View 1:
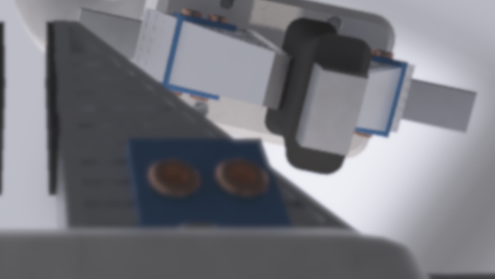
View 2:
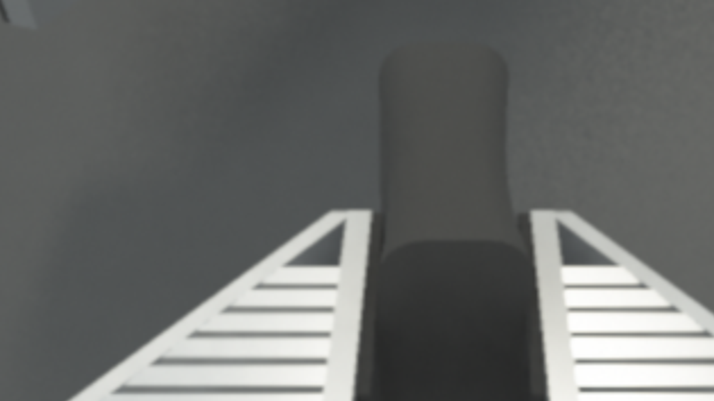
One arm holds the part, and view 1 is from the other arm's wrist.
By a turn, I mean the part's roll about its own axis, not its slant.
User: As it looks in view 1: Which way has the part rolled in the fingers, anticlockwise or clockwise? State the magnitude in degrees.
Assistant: anticlockwise, 2 degrees

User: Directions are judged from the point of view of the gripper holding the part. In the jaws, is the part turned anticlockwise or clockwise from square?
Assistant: clockwise

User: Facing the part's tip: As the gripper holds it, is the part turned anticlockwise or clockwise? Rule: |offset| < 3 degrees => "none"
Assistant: none
